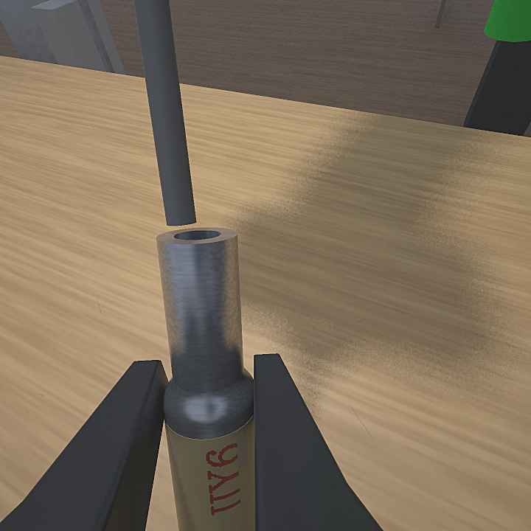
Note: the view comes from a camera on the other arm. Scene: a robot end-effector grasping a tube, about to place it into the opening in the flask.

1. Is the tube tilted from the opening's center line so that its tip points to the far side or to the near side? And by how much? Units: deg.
Near side, 2 deg
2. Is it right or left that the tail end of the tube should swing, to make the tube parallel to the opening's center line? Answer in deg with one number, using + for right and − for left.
+2
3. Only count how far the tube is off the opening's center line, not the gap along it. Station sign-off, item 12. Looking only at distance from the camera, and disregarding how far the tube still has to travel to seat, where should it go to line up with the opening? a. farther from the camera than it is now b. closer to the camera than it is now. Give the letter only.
b
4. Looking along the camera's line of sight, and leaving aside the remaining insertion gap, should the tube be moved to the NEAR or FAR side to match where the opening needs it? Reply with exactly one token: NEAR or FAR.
NEAR
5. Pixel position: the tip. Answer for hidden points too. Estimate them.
[181, 223]
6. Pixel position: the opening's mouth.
[197, 234]
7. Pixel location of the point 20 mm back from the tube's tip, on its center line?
[167, 116]
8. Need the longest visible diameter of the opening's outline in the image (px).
47 px
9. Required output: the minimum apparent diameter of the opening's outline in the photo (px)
9 px
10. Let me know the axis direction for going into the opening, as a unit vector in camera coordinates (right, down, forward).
[0.02, 0.96, 0.29]
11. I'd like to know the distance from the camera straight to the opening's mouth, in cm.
6.9 cm
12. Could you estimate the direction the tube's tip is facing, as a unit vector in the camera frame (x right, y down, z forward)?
[0.07, 0.96, 0.27]
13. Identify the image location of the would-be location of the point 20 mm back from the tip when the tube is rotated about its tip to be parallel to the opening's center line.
[171, 116]
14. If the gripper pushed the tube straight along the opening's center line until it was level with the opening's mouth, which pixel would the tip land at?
[182, 233]
